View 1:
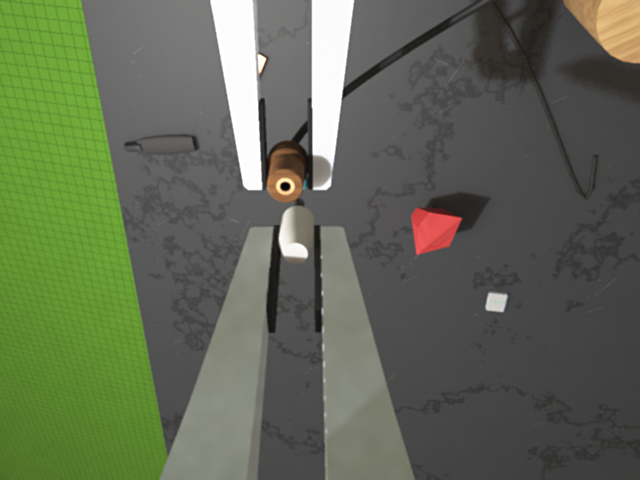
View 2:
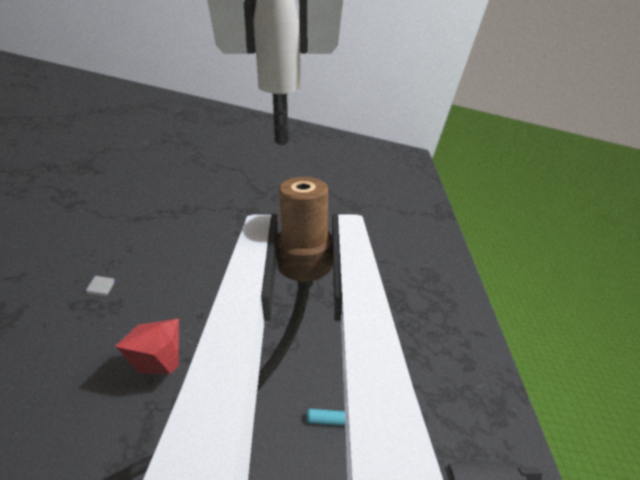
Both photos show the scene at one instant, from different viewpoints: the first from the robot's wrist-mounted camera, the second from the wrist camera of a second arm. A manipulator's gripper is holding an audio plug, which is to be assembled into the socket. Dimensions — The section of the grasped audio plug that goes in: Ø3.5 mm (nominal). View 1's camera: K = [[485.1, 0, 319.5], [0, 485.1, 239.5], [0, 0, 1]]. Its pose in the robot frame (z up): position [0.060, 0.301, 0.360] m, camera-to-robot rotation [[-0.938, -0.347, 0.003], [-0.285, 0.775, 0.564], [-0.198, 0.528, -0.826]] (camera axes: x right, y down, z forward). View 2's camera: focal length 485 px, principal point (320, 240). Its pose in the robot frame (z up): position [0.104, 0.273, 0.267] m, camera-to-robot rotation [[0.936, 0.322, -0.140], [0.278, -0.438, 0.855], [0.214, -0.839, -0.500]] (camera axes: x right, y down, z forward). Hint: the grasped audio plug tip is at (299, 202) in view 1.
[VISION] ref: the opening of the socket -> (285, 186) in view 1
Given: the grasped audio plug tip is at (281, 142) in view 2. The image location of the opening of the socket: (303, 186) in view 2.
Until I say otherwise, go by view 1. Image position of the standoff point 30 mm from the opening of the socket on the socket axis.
(280, 229)
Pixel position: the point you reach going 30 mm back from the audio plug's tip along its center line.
(296, 245)
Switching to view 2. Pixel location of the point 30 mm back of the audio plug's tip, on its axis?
(276, 9)
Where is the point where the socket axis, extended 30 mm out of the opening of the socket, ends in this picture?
(300, 65)
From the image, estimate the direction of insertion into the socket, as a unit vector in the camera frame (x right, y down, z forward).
[0.00, 0.84, 0.54]
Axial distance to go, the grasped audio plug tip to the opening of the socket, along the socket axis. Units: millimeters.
11.6 mm
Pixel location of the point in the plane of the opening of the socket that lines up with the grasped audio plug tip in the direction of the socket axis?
(283, 185)
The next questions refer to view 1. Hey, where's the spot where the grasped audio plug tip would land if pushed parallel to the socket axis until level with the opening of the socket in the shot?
(300, 187)
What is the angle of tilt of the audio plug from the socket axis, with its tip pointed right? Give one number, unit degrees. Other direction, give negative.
1
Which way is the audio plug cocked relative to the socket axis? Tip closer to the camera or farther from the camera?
Farther
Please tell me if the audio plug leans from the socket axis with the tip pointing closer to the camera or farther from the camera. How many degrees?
Farther, 4°
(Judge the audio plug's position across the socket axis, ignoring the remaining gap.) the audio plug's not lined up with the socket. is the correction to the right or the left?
to the left
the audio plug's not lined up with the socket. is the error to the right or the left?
to the right
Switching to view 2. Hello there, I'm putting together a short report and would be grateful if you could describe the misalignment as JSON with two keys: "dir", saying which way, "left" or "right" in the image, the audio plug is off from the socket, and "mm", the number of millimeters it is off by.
{"dir": "left", "mm": 5.0}
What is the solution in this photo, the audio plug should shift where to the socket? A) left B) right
B
